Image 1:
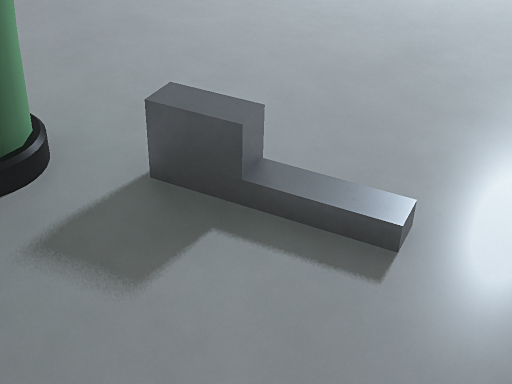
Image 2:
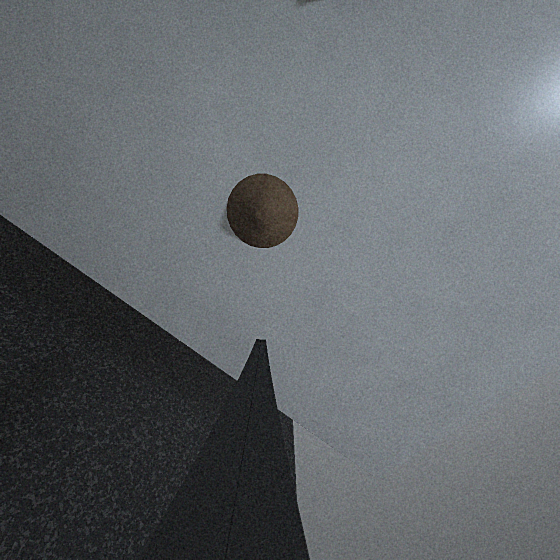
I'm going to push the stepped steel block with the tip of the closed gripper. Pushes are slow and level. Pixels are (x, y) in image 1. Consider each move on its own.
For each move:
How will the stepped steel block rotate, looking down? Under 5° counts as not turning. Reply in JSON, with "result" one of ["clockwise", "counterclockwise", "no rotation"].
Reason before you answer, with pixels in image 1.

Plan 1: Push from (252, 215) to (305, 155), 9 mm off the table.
Center of mass: (244, 161)
Looking along the push, its line passes 21 mm right of the center of mass.
Pushing on the right turns it counterclockwise.
Answer: {"result": "counterclockwise"}

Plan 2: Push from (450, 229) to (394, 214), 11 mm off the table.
Center of mass: (244, 161)
Looking along the push, its line passes 2 mm right of the center of mass.
That leaves almost no lever to turn it.
Answer: {"result": "no rotation"}

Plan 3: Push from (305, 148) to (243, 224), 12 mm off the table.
Center of mass: (244, 161)
Looking along the push, its line passes 21 mm left of the center of mass.
Pushing on the left turns it clockwise.
Answer: {"result": "clockwise"}
